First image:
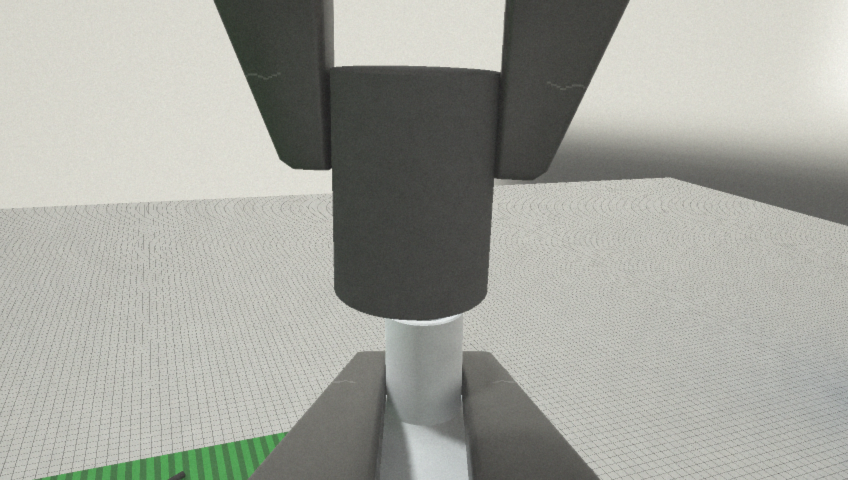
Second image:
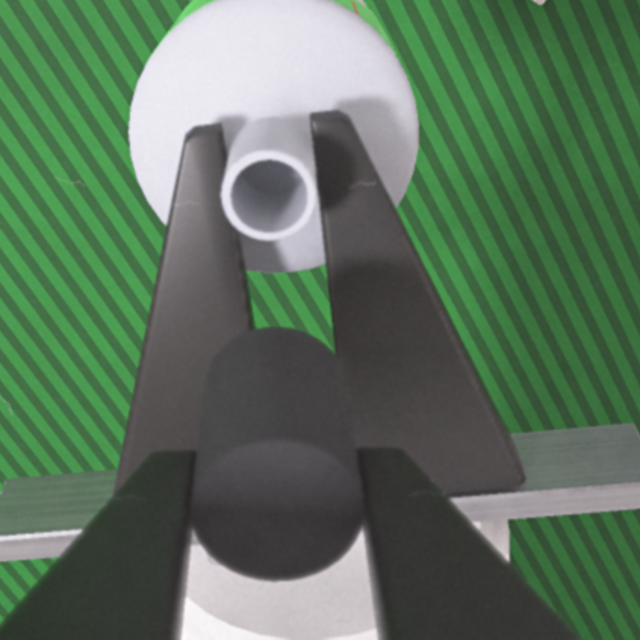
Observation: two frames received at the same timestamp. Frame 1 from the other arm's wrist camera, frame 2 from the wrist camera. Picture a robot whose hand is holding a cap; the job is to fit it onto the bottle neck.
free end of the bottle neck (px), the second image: (269, 196)
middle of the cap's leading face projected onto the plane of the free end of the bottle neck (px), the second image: (277, 344)
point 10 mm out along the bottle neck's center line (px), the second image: (267, 223)

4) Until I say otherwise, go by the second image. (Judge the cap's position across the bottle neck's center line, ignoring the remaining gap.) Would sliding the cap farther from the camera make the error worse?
Yes

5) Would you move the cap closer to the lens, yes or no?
Yes
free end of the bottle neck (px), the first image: (424, 307)
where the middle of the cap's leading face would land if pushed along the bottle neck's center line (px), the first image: (411, 377)
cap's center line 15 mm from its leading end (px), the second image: (276, 455)
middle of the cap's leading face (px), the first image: (410, 288)

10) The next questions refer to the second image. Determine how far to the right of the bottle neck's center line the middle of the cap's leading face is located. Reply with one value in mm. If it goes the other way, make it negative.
+2

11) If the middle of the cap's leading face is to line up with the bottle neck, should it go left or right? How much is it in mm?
2 mm left

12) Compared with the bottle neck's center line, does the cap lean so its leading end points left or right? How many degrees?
2° left
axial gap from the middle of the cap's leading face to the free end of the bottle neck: 12 mm
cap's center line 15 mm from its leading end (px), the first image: (413, 165)
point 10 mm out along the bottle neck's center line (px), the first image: (424, 247)
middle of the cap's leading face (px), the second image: (275, 388)

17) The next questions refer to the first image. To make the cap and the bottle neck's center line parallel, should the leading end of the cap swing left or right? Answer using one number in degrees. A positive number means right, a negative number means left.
+1

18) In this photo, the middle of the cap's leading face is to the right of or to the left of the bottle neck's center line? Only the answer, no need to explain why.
left

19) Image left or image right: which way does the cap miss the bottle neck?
Image left
